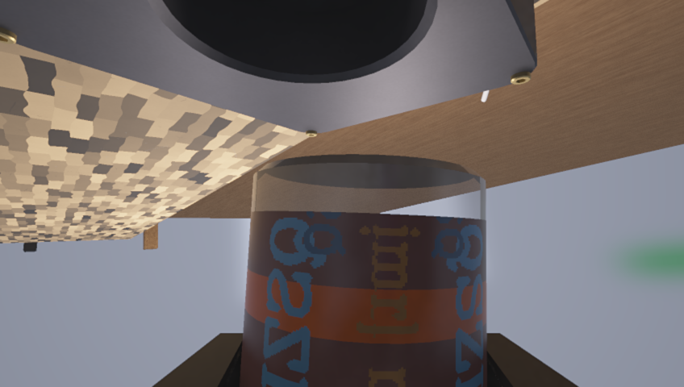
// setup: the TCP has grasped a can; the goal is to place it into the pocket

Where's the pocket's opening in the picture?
[297, 22]
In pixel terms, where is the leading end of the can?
[366, 176]
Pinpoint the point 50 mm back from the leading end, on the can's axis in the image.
[360, 375]
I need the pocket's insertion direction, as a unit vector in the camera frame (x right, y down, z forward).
[0.01, -0.99, 0.10]
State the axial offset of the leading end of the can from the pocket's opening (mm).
33.8 mm
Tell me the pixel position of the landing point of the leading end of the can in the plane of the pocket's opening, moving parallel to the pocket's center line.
[366, 55]
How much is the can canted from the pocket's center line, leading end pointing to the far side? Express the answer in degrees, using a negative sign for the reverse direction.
-1
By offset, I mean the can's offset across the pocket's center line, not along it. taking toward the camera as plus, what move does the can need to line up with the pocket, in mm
+13.2 mm
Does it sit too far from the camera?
Yes.
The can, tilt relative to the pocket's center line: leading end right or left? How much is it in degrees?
Right, 2°
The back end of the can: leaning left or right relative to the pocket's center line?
Left
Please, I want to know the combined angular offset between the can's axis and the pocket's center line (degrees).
2°
